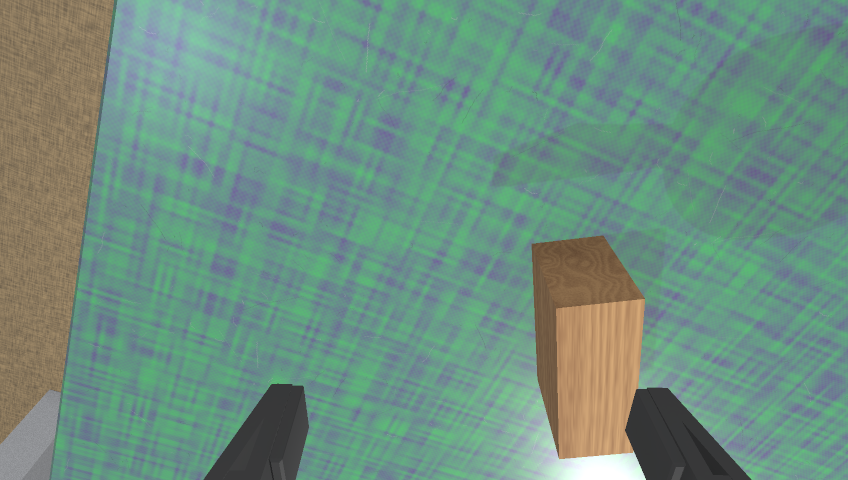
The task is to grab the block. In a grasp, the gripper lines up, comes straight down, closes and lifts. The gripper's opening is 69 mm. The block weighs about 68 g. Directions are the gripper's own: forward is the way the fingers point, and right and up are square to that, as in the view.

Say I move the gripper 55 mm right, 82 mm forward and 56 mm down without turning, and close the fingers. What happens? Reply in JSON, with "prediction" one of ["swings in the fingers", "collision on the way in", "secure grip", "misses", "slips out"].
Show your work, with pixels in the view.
Open fingertips: [498, 355] and [668, 357]
Their height above the table: 33 mm
Way in: clear.
The fingers overlap it by 15 mm from their tips.
Width at the pads: 31 mm
Once gripped, the pads press on it about 5° from head-on.
Weight: about 68 g
Center of mass: [581, 346], 2 mm horizontally from the middle of where it's gripped
The pads can hold that.
Answer: {"prediction": "secure grip"}
